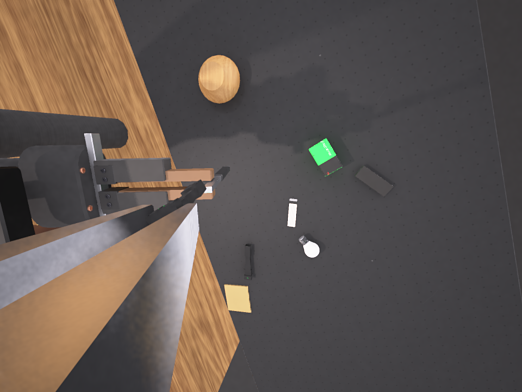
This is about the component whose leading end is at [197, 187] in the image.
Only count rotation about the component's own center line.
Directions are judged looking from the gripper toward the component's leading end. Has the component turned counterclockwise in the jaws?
Yes

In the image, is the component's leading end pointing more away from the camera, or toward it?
Away

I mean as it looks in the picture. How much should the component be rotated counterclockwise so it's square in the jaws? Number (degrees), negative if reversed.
-28

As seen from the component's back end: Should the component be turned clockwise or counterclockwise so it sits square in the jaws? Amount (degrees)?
Clockwise, 28°

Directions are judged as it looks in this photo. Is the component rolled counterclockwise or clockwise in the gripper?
Counterclockwise
